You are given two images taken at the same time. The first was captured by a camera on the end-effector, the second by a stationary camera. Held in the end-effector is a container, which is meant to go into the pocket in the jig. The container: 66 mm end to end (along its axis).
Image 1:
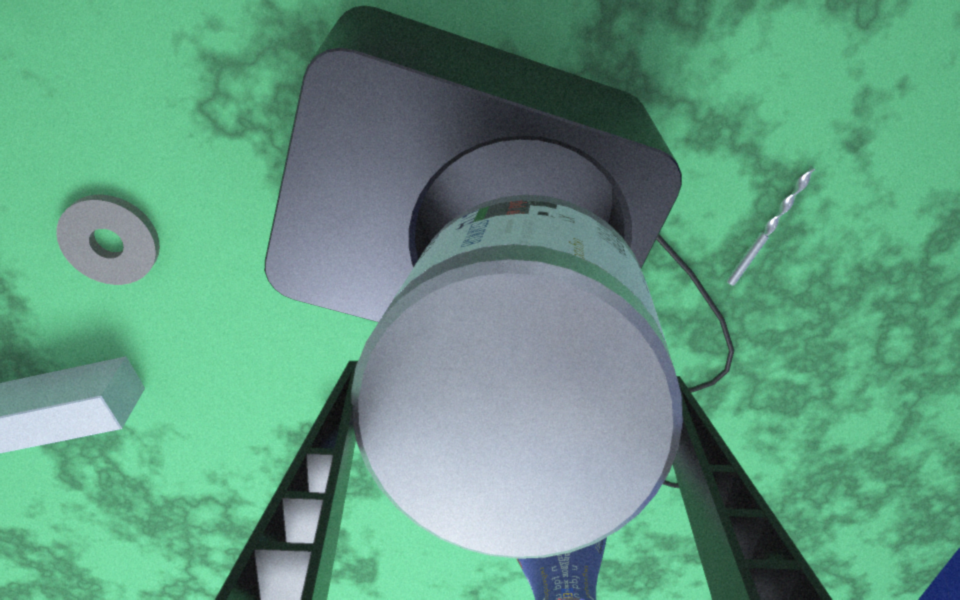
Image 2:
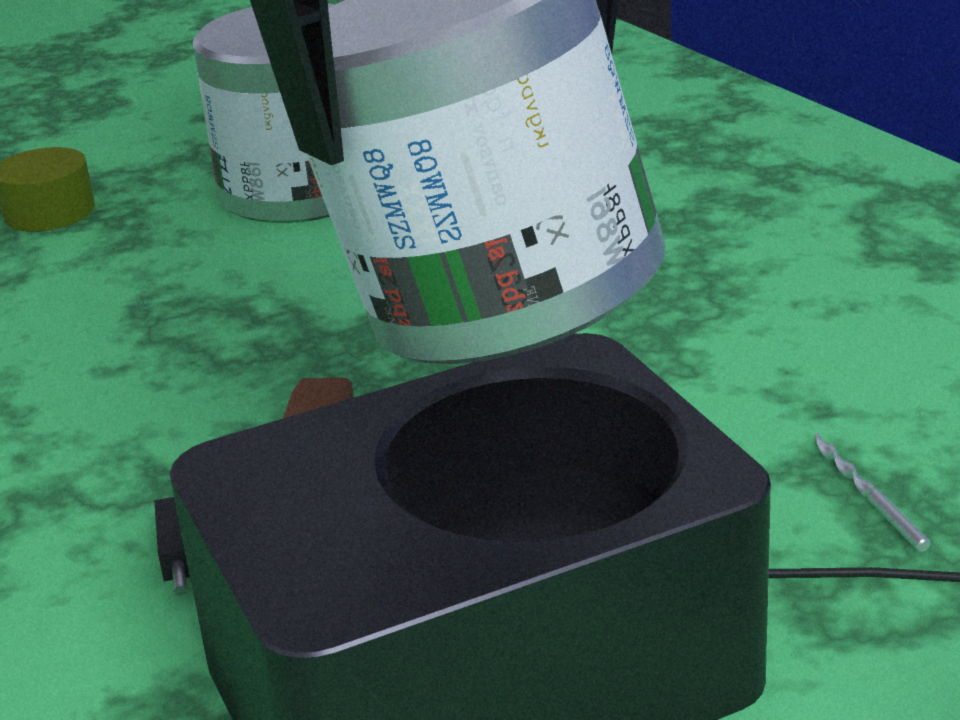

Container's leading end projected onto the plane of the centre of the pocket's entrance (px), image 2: [530, 447]
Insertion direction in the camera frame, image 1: [-0.01, -0.53, 0.85]
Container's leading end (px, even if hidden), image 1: [527, 310]
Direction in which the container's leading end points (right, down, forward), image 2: [0.30, 0.86, 0.40]
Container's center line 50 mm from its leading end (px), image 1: [517, 389]
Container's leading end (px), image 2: [520, 292]
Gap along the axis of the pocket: 39.7 mm

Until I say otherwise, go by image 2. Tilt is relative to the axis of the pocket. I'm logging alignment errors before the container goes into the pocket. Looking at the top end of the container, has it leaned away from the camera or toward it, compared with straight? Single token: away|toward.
away

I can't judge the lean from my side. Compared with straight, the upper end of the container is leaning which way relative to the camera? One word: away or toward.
away
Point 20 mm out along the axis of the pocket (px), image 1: [523, 274]

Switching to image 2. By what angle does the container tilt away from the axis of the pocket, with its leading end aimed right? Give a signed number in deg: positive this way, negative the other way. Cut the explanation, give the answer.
14
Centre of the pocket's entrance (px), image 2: [530, 447]
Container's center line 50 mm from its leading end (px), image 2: [448, 73]
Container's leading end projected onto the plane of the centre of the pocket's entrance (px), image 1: [520, 243]
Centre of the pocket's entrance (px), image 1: [520, 243]
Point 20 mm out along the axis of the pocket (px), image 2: [525, 371]
